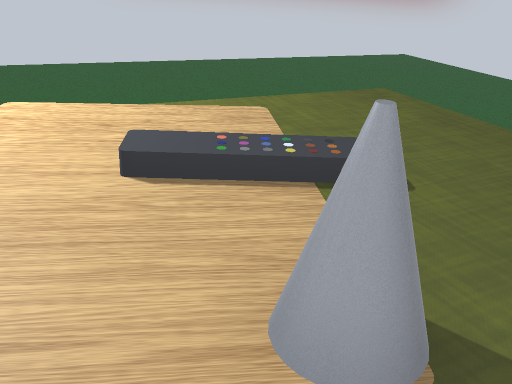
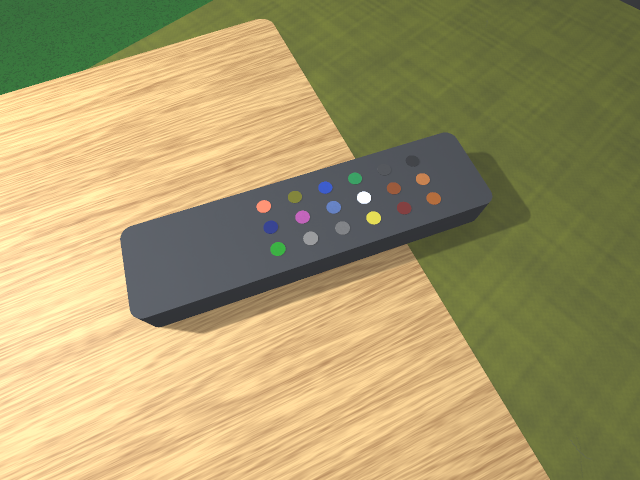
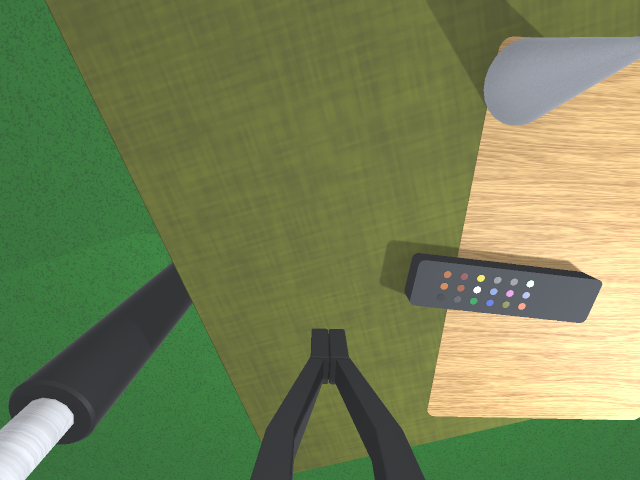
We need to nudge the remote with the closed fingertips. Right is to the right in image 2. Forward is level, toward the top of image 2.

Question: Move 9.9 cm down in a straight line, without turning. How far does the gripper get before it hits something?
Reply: All the way
